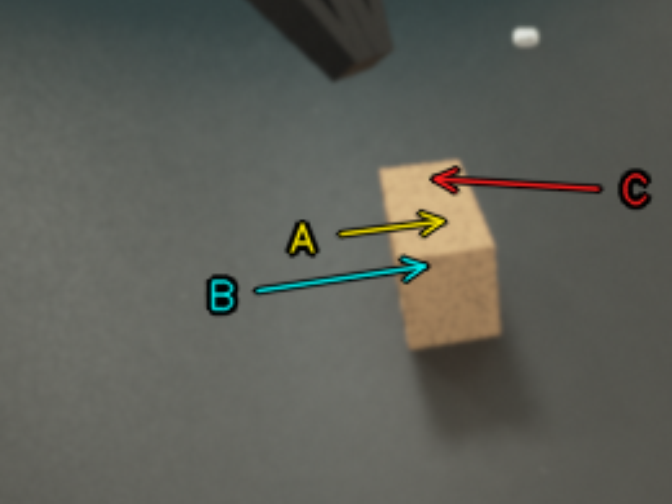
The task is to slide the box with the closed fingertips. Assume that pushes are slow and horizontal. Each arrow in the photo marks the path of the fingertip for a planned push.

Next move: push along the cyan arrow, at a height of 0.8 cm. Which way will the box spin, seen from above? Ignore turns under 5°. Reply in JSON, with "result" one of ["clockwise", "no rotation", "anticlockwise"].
{"result": "no rotation"}
